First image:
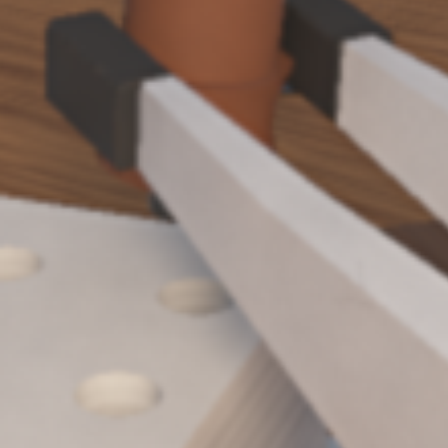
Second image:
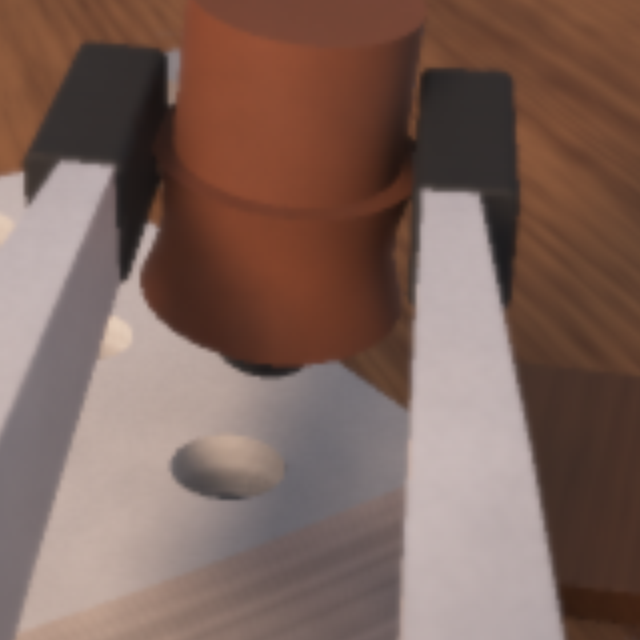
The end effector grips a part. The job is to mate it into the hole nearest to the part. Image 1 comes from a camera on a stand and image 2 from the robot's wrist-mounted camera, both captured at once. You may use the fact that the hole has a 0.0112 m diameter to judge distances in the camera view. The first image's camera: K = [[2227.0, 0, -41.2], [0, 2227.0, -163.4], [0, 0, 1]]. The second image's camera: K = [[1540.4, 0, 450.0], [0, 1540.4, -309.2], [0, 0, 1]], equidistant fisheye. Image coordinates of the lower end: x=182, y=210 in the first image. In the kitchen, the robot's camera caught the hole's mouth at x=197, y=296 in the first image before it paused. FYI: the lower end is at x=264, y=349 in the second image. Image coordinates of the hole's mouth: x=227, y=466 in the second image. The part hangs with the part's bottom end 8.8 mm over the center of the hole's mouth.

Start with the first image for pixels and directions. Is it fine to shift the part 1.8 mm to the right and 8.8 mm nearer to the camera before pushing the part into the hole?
Not yet. Tilt the part's tail end 7 degrees to the left, pivoting on its lower end. Then make that move, and guide it straight in.
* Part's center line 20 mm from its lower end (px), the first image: x=196, y=78
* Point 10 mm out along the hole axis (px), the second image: x=227, y=383
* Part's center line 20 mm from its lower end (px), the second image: x=284, y=182
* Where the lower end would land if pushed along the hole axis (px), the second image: x=263, y=421
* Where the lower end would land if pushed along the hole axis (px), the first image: x=183, y=268
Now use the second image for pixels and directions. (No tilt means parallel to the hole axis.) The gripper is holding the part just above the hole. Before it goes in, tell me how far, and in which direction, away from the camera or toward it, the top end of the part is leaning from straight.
5 degrees, toward the camera
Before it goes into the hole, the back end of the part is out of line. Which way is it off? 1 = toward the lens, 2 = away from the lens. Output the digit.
1
